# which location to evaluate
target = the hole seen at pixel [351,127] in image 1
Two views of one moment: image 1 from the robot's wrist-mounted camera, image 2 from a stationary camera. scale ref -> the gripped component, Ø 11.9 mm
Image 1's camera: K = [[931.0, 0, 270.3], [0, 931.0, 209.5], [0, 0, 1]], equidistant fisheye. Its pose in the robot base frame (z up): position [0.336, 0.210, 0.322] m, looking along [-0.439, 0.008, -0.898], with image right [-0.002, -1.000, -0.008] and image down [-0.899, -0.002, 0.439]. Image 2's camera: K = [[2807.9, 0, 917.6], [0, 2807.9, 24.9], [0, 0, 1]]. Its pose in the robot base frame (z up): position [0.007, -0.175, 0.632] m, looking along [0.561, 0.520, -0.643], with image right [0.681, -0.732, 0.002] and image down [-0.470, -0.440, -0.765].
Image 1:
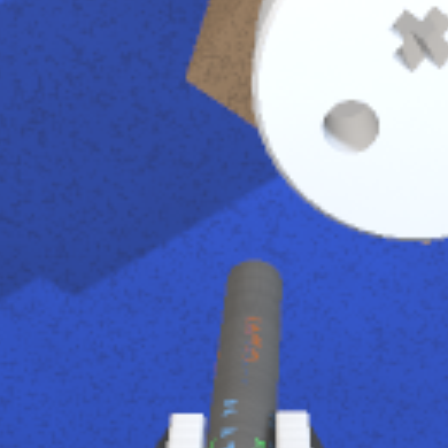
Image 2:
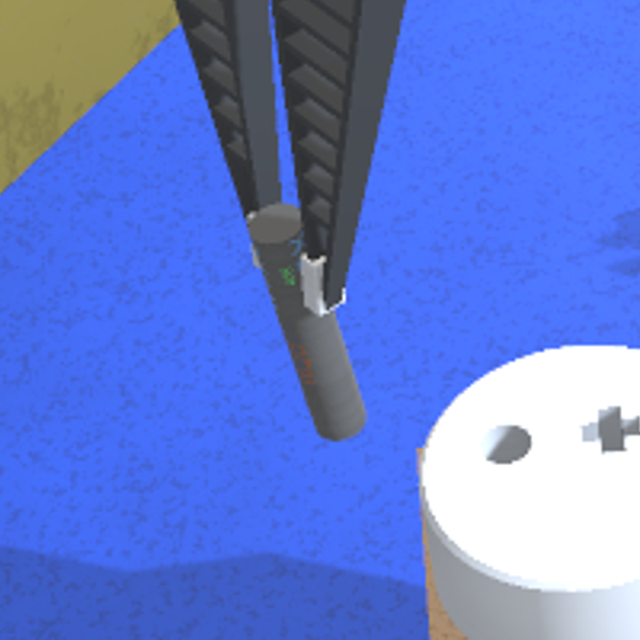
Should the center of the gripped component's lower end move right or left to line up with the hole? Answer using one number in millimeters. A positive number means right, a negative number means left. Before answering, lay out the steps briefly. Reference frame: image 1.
Tip at x=254, y=283, hole at x=351, y=127
Gap along the axis ≈ 16.3 mm
Pushed straight in, it lands at x=256, y=247
Its miss has a component of 101.4 px left
Scale that way ≈ 4.5 px/mm
Offset = 101.4 / 4.5 = 22.5 mm
So: 22.5
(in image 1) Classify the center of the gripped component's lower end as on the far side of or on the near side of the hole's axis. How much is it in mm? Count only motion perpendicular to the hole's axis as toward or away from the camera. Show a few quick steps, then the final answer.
Image 1: tip at x=254, y=283, hole at x=351, y=127
Image 2: tip at x=340, y=420, hole at x=505, y=444
Let g be the gap along the axis, d the offset away from image 1's camera, and s the offset to the right in image 1
s ≈ -22.5 mm
In image 1 it looks 28.5 mm out along the axis: 0.36 g + 0.92 d + 0.14 s = 28.5
In image 2 it looks 11.1 mm out along the axis: 0.67 g - 0.46 d - 0.58 s = 11.1
Solving: g = 16.3 mm, d = 28.0 mm
So: 28.0 mm to the far side
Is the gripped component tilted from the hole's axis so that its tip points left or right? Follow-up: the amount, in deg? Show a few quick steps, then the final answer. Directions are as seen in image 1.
Tip at x=254, y=283
30 mm back along its center line: x=246, y=375
If it were straight, that would be at x=250, y=365
The difference has a component of 5.2 px left
At about 5.34 px/mm, that's 5.2 / 5.34 = 1.0 mm
Its tail end leans asin(1.0 / 30) = 2° that way, so its tip points right
So: 2° right
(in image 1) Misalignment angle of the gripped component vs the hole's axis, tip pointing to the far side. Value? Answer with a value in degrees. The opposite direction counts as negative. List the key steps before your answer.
If it were straight, the gripped component would be seen about 31° from end-on
It's seen about 35° from end-on
Its tail end leans 35 - 31 = 4° to the far side, so its tip points to the near side
So: -4
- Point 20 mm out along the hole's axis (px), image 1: x=358, y=163
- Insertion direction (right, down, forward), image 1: [0.01, -0.44, 0.90]
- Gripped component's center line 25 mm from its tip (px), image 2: x=317, y=348
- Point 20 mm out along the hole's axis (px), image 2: x=497, y=385
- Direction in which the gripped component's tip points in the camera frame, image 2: [0.07, 0.74, 0.67]
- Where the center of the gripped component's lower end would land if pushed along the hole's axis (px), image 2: x=350, y=468
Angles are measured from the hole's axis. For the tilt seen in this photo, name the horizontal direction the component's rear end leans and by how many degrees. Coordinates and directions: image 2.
Left, 5°
